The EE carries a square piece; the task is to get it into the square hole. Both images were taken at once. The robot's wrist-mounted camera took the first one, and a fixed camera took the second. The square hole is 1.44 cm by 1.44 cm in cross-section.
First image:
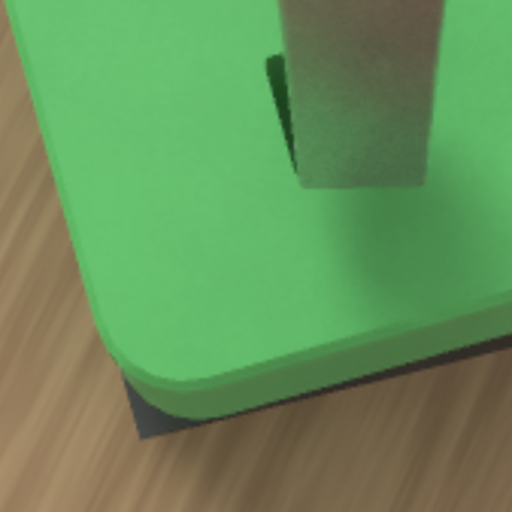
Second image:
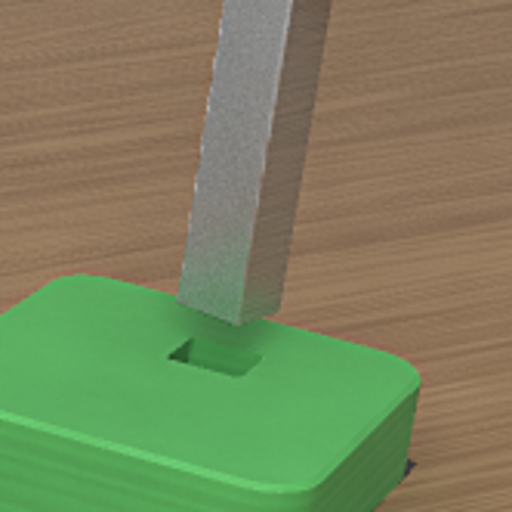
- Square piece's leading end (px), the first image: (361, 124)
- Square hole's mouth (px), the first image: (339, 101)
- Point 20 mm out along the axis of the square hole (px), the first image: (337, 35)
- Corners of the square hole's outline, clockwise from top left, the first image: (262, 58), (382, 23), (417, 144), (296, 179)
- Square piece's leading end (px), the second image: (227, 307)
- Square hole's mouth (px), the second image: (216, 357)
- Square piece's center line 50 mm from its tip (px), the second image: (271, 43)
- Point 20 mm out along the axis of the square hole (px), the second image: (233, 252)
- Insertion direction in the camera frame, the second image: [-0.16, 0.94, 0.31]
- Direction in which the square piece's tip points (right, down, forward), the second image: [-0.16, 0.94, 0.31]
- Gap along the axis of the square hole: 7.6 mm
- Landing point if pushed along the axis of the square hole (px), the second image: (221, 347)
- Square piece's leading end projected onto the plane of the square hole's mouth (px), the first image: (361, 146)
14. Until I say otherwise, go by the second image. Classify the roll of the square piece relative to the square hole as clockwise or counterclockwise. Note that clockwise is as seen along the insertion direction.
Clockwise
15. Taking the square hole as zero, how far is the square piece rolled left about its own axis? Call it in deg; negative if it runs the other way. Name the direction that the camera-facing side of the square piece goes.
15.3
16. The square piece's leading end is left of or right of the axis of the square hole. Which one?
Right
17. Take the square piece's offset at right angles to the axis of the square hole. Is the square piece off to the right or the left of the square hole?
It's off to the right.
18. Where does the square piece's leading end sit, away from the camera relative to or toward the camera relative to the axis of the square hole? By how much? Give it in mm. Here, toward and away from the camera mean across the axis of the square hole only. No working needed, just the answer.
Away, 5.8 mm
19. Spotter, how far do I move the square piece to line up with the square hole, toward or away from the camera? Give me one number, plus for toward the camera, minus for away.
+5.8 mm
